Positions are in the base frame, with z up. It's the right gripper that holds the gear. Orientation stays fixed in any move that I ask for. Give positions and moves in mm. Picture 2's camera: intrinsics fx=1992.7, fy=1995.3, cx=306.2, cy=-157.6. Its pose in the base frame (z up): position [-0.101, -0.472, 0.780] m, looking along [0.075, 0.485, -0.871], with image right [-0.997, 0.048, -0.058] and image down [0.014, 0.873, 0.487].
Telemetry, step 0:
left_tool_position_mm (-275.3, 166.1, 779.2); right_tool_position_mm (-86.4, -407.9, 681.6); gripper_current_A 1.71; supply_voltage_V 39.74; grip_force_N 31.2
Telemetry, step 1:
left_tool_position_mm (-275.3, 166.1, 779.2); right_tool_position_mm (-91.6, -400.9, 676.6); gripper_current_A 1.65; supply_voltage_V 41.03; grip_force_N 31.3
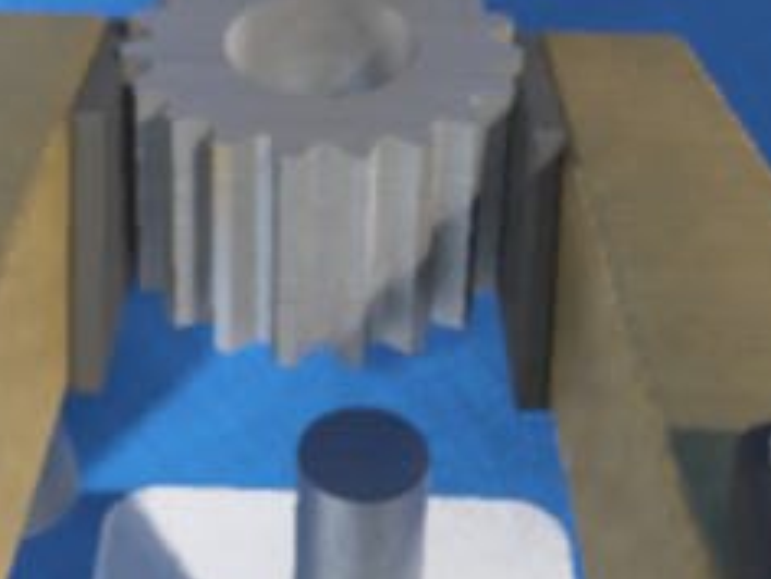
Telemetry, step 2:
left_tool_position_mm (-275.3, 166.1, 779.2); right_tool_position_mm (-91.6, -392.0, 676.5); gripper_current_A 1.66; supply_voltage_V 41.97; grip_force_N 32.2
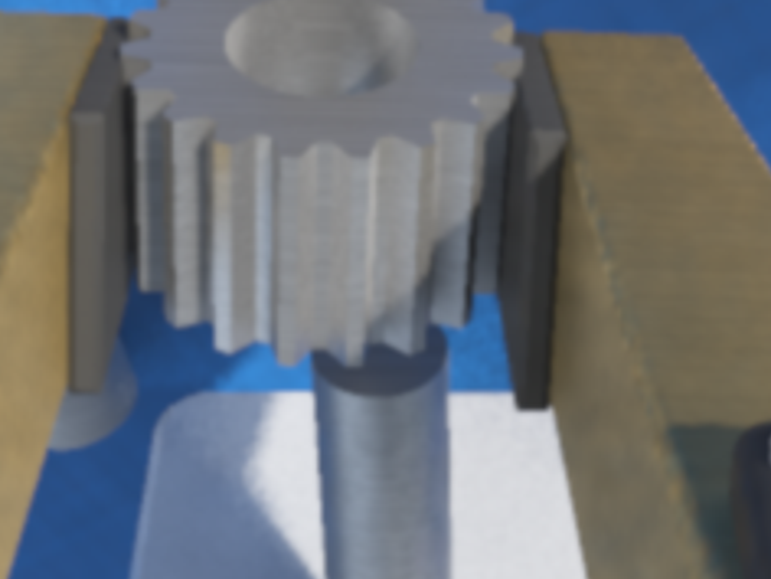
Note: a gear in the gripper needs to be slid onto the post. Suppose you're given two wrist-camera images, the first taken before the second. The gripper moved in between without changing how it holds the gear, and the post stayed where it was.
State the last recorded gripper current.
1.66 A
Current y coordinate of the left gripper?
166.1
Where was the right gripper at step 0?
(-86.4, -407.9, 681.6)
